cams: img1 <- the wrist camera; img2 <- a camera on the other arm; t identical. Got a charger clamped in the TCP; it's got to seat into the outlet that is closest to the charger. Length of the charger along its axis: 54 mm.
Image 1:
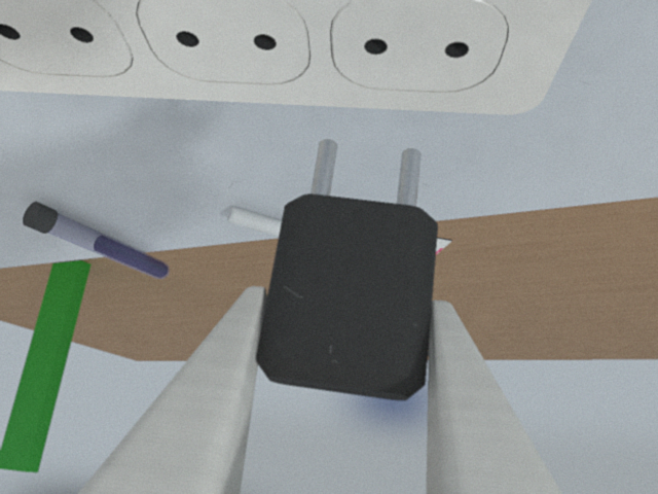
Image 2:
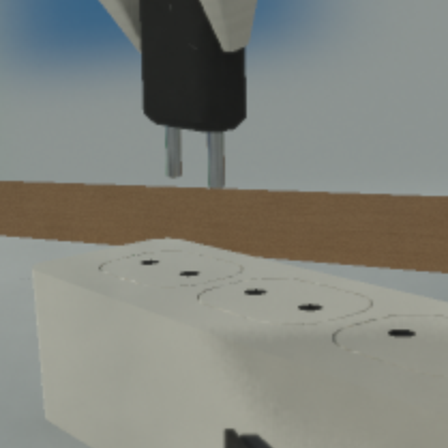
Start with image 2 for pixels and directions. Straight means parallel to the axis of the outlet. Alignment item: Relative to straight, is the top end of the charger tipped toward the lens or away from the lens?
The top end is tipped 2.4° toward the lens.
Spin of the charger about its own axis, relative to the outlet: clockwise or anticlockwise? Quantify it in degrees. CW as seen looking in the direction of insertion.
1.1 degrees clockwise
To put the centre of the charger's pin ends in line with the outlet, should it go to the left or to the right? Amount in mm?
8.7 mm left
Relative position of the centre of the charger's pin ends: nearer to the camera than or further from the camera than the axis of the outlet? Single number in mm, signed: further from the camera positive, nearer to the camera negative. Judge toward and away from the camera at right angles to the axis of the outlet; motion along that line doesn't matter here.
-5.1
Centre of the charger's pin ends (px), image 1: (370, 147)
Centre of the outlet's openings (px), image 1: (416, 48)
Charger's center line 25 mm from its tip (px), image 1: (356, 248)
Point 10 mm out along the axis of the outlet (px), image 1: (414, 83)
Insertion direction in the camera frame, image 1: [0.09, -0.93, 0.37]
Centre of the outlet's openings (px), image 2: (169, 267)
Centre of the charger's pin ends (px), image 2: (194, 182)
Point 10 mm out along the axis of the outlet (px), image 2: (166, 233)
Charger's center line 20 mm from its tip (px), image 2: (192, 110)
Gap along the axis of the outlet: 25.2 mm
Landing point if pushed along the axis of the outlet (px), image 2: (200, 270)
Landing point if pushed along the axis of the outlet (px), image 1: (376, 58)
